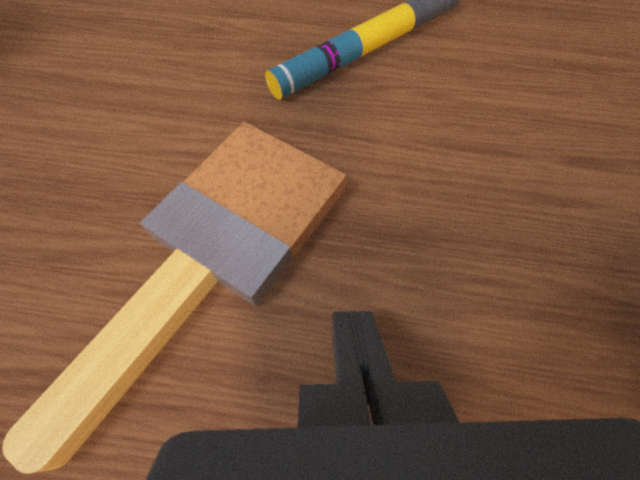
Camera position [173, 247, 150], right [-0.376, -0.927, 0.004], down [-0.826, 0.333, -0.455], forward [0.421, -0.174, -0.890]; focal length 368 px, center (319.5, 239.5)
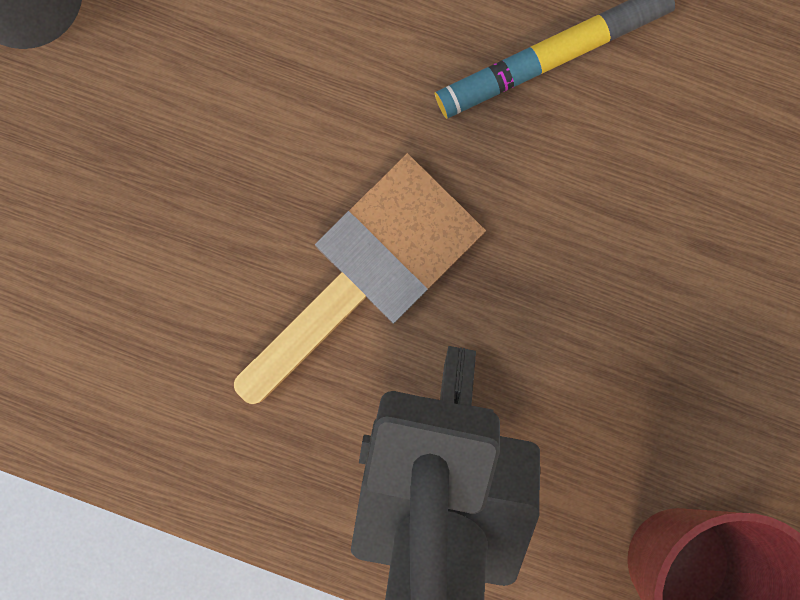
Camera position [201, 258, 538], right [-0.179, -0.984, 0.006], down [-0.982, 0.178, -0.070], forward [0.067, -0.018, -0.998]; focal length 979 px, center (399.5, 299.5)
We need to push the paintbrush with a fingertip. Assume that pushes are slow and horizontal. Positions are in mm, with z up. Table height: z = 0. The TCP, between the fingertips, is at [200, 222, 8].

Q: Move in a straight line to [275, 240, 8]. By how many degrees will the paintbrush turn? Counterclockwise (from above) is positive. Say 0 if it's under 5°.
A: 26

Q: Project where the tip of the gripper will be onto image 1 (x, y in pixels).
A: [250, 193]

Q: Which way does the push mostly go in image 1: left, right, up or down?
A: up

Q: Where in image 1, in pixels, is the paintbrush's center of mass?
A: [212, 247]

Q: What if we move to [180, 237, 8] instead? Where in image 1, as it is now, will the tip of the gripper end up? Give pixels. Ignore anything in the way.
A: [337, 396]

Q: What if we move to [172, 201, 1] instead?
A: [429, 381]

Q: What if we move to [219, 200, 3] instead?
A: [379, 270]
